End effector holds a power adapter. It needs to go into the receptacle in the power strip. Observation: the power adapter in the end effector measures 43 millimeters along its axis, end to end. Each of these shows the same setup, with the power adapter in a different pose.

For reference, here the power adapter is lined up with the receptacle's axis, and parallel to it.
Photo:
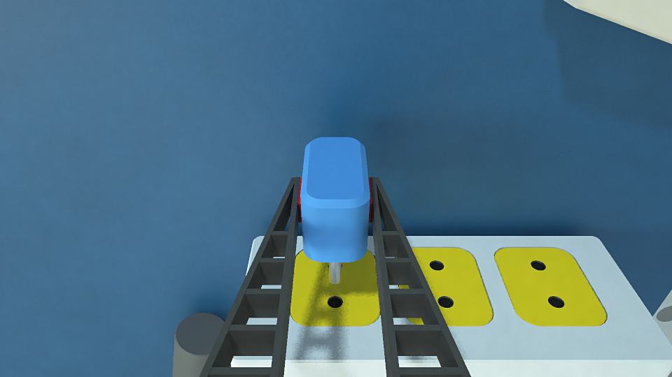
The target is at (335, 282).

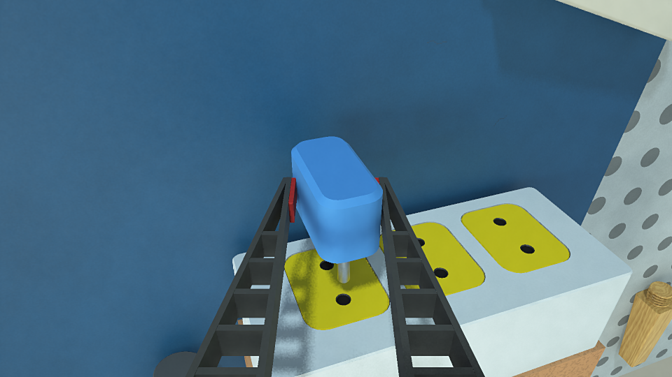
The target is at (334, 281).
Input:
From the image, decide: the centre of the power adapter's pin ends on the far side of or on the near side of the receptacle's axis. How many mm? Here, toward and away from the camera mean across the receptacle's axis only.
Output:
0.0 mm
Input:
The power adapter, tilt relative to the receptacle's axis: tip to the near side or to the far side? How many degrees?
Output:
0 deg
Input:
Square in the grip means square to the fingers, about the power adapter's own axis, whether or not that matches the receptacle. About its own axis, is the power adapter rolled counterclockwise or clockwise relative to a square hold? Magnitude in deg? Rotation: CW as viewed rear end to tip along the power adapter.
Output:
counterclockwise, 20 deg
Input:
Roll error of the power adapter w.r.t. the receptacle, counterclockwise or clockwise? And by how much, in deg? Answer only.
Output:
0 deg
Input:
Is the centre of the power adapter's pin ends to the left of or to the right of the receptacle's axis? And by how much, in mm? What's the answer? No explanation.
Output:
0.0 mm
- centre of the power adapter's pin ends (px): (334, 261)
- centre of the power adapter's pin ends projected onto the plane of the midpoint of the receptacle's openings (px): (334, 281)
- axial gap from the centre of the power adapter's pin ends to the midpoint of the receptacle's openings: 10.4 mm

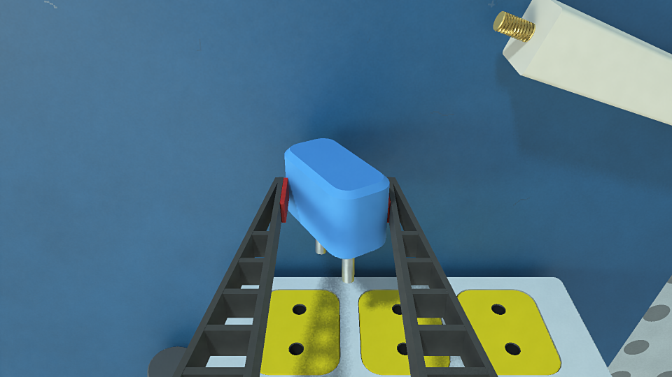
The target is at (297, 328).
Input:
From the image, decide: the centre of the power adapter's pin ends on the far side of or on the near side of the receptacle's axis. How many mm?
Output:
far side, 4.3 mm
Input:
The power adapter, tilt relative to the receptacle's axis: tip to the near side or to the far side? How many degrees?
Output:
near side, 5 deg
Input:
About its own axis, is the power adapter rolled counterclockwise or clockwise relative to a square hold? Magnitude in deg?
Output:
counterclockwise, 31 deg
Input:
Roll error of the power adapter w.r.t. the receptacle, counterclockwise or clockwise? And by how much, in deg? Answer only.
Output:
counterclockwise, 31 deg
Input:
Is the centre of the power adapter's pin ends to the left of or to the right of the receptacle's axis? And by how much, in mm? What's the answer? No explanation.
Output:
right, 14.5 mm
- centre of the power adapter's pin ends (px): (334, 265)
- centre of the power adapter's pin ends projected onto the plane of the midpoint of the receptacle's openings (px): (334, 317)
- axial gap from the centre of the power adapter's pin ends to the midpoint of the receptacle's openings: 29.0 mm

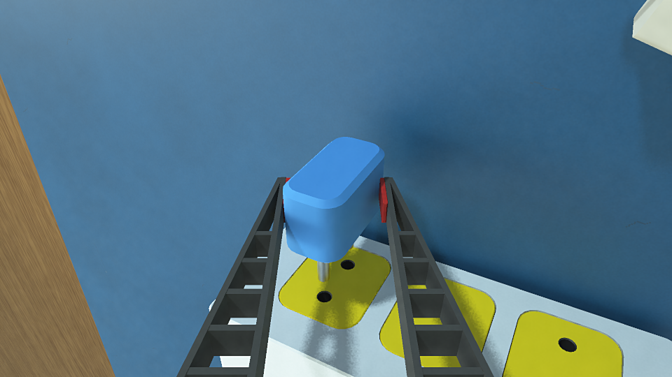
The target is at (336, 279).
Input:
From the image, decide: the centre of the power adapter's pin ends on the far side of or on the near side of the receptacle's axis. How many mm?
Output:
near side, 0.1 mm
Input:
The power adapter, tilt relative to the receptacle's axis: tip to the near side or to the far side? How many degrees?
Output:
far side, 1 deg
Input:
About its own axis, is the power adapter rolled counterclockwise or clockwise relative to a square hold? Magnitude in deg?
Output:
clockwise, 28 deg
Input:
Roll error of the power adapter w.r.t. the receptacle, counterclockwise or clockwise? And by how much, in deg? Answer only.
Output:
0 deg
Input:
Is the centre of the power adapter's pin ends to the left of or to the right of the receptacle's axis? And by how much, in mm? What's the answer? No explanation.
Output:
left, 0.1 mm
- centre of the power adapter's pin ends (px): (336, 261)
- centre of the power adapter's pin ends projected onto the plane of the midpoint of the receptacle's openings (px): (336, 280)
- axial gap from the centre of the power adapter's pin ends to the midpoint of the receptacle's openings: 9.5 mm
